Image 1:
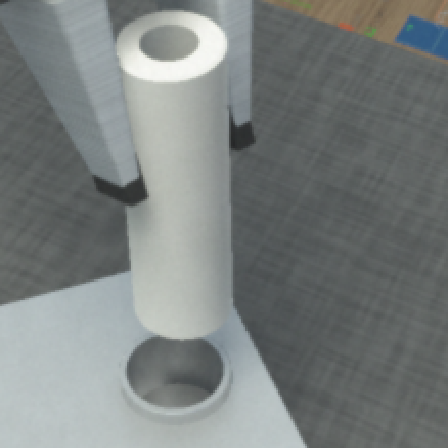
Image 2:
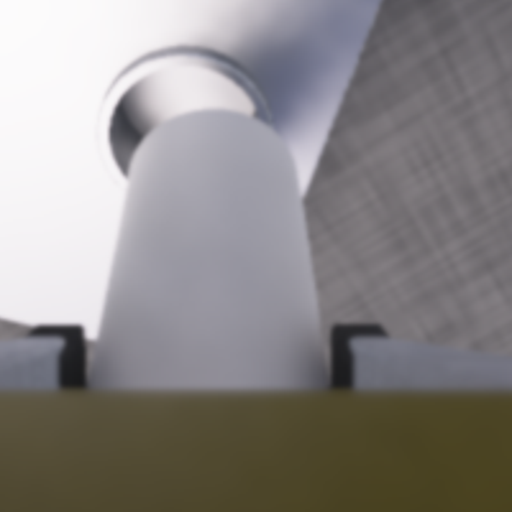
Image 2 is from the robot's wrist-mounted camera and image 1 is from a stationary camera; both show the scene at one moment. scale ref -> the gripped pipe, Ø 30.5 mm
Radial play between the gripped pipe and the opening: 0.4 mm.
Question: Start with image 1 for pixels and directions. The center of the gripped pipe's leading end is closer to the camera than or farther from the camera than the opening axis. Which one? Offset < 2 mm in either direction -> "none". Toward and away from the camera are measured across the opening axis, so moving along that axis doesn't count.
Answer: farther
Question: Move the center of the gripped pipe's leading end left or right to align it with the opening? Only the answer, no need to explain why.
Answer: left
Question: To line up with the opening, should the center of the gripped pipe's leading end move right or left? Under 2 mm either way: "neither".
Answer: left
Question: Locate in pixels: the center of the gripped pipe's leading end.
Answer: [183, 302]
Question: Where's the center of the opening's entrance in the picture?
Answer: [174, 369]
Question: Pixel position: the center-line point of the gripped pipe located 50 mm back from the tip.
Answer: [176, 183]
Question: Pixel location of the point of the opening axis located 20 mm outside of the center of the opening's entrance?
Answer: [172, 327]
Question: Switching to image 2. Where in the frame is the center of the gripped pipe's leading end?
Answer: [213, 186]
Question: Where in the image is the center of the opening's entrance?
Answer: [184, 138]
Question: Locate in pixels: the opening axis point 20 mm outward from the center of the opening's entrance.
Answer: [180, 184]
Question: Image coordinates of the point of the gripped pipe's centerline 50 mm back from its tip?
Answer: [209, 363]
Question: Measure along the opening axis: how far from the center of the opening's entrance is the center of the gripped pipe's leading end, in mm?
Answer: 25 mm
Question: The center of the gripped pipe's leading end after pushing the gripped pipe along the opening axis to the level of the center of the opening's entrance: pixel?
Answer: [214, 128]
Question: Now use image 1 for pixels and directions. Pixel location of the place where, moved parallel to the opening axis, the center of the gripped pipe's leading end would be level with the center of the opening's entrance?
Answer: [186, 356]
